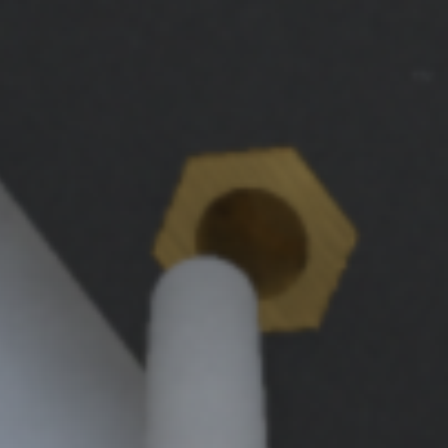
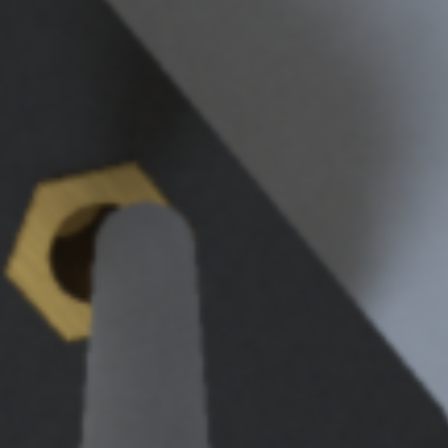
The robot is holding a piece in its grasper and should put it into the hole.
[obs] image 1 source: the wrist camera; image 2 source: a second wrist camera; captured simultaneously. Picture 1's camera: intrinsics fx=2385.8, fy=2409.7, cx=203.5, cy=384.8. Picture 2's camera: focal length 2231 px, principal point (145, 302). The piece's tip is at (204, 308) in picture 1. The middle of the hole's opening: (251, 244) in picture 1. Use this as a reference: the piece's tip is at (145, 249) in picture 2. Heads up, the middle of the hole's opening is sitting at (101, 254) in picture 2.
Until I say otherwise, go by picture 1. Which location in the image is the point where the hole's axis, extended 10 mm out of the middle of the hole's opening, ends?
(229, 271)
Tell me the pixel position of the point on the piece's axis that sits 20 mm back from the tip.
(204, 376)
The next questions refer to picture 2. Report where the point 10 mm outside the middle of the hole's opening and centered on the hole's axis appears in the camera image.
(121, 283)
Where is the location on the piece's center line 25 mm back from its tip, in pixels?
(145, 330)
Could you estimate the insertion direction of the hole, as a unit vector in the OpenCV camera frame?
[-0.23, -0.32, 0.92]
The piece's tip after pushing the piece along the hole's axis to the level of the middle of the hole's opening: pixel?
(122, 219)
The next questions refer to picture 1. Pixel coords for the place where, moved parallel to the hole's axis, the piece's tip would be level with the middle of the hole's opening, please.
(228, 279)
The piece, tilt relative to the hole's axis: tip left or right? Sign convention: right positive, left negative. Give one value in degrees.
-13
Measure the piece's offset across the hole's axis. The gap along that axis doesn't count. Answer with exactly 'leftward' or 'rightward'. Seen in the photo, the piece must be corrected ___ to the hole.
rightward
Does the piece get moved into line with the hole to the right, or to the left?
right
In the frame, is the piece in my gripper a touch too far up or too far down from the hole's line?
down
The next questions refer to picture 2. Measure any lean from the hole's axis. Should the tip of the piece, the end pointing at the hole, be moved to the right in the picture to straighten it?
No
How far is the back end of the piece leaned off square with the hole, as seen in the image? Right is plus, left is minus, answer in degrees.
-13°
